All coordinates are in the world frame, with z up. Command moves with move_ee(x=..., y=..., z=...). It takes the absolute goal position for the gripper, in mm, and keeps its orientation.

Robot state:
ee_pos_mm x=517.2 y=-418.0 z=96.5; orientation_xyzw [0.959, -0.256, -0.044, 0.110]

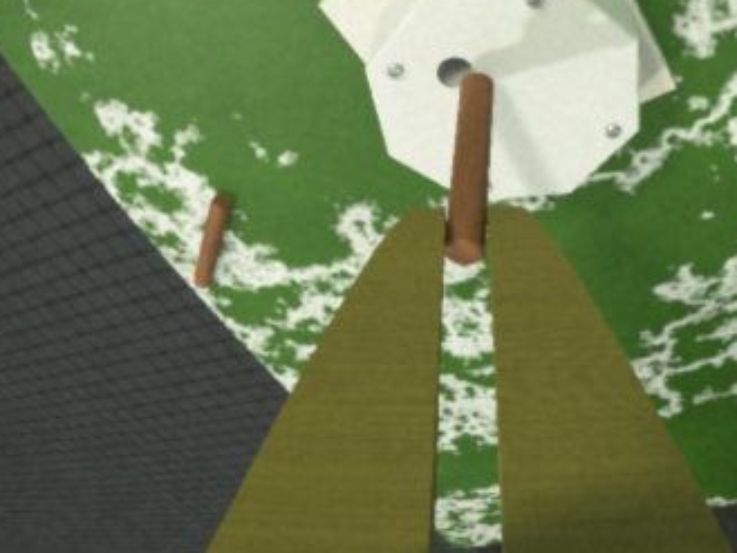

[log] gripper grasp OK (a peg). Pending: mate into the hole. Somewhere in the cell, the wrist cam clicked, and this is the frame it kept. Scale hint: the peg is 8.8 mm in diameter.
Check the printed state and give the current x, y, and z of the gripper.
x=517.2 y=-418.0 z=96.5

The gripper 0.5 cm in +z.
move_ee(x=517.2, y=-418.0, z=101.5)

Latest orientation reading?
[0.959, -0.256, -0.044, 0.110]

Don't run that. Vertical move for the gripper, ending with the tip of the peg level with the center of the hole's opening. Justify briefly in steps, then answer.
Now at x=517.2 y=-418.0 z=96.5
Move by x=0.0 y=0.0 z=-5.5
x: 517.2 + 0.0 = 517.2
y: -418.0 + 0.0 = -418.0
z: 96.5 - 5.5 = 91.0
=> move_ee(x=517.2, y=-418.0, z=91.0)
